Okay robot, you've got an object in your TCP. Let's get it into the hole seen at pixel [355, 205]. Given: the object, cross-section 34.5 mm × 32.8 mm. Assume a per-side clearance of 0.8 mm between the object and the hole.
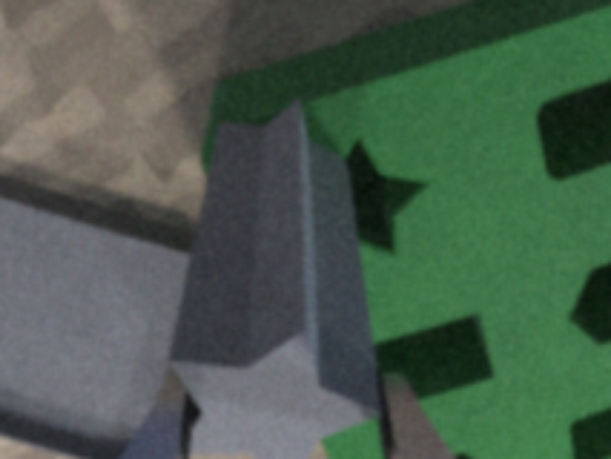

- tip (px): (276, 159)
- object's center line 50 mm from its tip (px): (272, 265)
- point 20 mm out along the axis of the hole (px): (363, 244)
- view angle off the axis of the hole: 30°
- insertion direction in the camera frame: [0.00, -0.33, 0.94]
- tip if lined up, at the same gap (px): (355, 206)
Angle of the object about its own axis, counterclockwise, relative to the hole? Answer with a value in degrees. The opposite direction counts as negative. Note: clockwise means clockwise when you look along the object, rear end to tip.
-19
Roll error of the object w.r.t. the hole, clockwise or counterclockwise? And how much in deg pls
clockwise, 19°
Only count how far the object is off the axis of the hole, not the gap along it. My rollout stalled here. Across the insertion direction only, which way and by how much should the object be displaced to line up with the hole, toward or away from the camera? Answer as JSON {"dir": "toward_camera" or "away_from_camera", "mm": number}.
{"dir": "away_from_camera", "mm": 16.7}
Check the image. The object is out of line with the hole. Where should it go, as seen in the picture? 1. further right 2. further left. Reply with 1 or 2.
1
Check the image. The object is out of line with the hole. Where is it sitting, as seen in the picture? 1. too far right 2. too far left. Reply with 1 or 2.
2
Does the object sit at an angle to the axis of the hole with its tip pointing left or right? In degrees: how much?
right, 1°
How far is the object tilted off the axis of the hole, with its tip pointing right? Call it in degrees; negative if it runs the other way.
+1
